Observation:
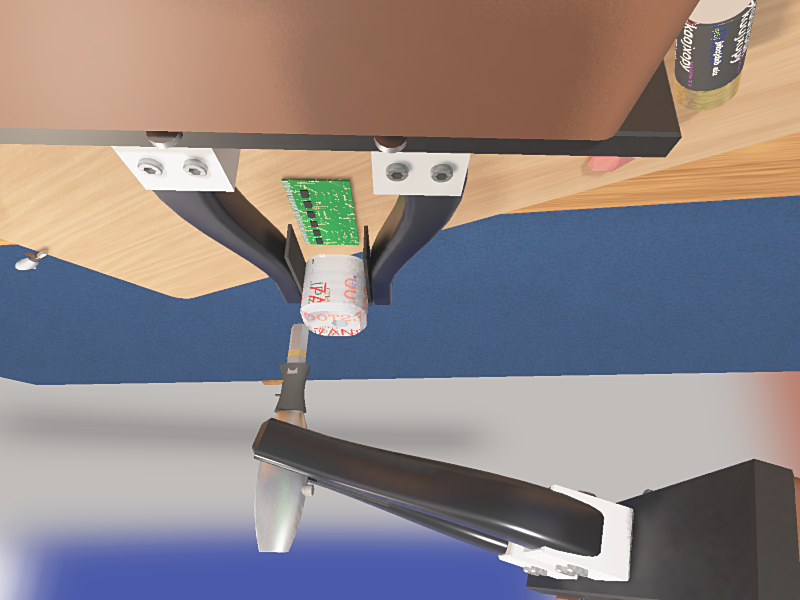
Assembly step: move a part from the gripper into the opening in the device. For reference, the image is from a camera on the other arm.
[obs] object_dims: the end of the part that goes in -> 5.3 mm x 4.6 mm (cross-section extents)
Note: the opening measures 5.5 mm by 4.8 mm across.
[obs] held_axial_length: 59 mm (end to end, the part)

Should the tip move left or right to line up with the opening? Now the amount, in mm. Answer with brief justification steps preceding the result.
Tip at (300, 326), opening at (340, 323)
Gap along the axis ≈ 1.6 mm
Pushed straight in, it lands at (300, 322)
Its miss has a component of 39.1 px left
Scale that way ≈ 3.42 px/mm
Offset = 39.1 / 3.42 = 11.4 mm
Answer: right, 11.4 mm
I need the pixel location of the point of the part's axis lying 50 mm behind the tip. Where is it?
(278, 510)
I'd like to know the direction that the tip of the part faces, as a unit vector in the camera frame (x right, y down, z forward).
[0.01, -0.88, 0.48]
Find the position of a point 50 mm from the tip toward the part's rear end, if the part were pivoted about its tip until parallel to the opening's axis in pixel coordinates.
(278, 510)
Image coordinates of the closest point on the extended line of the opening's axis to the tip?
(339, 328)
